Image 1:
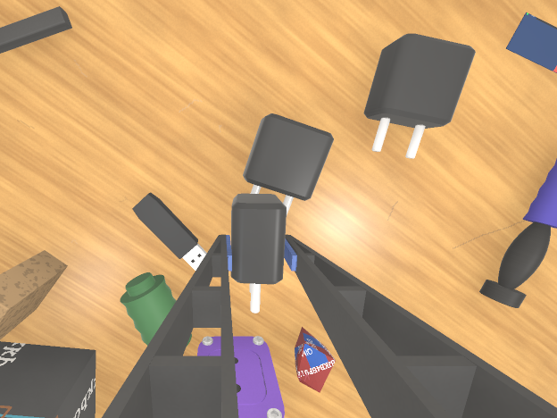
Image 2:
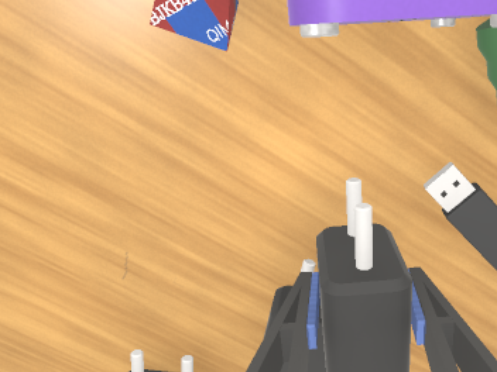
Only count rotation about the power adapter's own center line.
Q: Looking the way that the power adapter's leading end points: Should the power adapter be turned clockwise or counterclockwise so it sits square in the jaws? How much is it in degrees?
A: Counterclockwise, 5°
